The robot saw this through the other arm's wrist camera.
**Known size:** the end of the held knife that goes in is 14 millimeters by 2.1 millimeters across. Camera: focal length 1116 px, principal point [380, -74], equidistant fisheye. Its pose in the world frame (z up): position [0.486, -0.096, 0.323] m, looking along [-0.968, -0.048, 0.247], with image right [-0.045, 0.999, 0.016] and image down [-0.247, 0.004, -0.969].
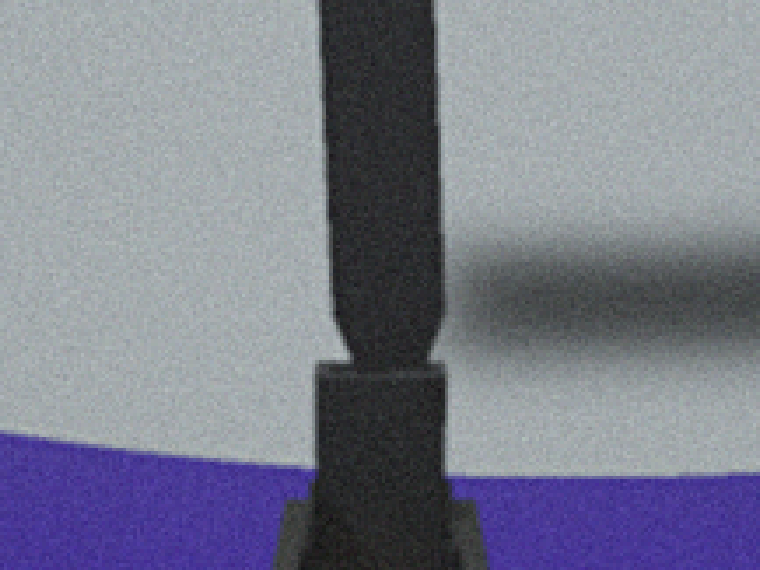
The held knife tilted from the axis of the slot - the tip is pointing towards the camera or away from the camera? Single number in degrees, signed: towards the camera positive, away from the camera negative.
-3
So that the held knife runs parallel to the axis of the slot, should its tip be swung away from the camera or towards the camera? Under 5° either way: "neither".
neither
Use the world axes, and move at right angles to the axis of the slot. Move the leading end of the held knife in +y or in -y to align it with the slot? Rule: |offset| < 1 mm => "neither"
-y
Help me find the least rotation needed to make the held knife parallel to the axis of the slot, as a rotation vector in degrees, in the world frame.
[-2, -3, 0]
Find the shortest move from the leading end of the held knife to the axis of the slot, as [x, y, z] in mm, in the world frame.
[-24.2, -2.4, 4.2]
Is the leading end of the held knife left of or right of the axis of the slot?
right
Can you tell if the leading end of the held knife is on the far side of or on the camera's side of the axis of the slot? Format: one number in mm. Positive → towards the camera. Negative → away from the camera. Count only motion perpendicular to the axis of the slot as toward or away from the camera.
25
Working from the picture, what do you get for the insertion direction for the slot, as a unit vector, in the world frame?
[-0.17, 0.01, -0.99]
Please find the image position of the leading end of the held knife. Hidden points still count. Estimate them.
[390, 371]
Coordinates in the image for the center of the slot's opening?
[380, 368]
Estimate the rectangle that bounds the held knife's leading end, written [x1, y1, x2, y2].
[356, 368, 424, 374]
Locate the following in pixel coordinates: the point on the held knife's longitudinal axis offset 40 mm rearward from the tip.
[378, 54]
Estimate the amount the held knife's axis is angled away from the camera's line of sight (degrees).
69°
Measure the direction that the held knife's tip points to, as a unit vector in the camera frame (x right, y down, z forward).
[0.04, 1.00, -0.03]
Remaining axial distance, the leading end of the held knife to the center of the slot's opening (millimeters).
8 mm
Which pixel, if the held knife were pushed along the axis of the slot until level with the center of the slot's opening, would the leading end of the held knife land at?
[390, 427]
